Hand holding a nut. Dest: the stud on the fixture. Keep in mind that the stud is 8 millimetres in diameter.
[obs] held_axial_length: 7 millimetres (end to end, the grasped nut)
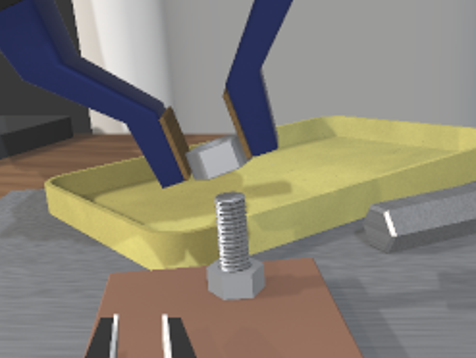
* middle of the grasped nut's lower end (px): (223, 169)
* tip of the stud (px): (229, 195)
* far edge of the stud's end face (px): (229, 191)
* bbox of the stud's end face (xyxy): [214, 191, 245, 200]
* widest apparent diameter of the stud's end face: 31 px
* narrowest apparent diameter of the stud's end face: 8 px
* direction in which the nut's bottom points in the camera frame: [0.37, 0.91, 0.17]
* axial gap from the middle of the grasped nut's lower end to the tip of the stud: 8.4 mm
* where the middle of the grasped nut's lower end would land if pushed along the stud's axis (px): (226, 203)
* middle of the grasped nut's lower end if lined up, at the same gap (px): (227, 163)
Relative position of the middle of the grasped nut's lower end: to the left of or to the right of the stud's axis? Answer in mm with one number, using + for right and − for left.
-0.9
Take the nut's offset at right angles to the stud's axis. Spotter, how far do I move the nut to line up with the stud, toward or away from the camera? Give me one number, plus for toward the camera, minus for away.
-6.3 mm
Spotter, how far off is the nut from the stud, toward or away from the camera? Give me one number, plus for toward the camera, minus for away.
+6.3 mm
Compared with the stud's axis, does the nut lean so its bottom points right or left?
right
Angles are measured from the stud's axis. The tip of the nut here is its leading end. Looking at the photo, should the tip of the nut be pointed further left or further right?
It should be pointed further left.
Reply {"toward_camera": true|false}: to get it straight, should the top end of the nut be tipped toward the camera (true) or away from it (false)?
{"toward_camera": true}
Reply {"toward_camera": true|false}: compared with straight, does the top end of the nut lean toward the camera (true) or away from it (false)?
{"toward_camera": false}
